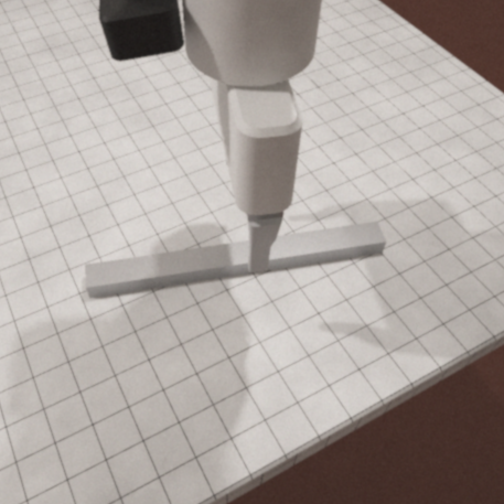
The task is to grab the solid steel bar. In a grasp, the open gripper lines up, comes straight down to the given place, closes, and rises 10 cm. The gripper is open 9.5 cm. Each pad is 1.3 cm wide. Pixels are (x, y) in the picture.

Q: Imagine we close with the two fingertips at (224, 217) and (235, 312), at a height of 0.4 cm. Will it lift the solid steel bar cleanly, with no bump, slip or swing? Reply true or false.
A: true
